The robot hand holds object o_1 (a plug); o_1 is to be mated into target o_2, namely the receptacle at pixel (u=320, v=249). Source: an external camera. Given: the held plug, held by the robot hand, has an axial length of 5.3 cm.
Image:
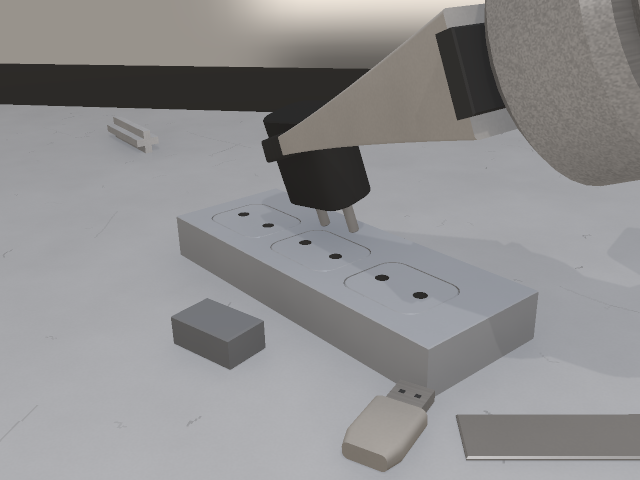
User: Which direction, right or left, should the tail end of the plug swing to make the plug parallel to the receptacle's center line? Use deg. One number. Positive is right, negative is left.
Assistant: 15
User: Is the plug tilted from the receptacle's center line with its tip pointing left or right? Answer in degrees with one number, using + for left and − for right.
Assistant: -15
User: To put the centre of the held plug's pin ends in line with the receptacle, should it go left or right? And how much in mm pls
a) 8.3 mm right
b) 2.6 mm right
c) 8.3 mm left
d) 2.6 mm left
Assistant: c
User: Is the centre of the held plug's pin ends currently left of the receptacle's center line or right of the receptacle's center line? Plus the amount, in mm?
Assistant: 8.3 mm right
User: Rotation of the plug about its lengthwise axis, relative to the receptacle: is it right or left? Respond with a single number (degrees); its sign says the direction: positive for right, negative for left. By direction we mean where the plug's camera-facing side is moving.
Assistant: 0
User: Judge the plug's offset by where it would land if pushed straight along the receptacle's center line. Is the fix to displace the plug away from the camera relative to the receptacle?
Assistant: No
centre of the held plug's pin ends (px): (339,227)
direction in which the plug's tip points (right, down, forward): [0.29, 0.87, 0.41]
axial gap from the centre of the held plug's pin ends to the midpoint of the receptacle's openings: 1.9 mm
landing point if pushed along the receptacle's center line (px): (339,231)
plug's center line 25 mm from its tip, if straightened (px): (338,171)
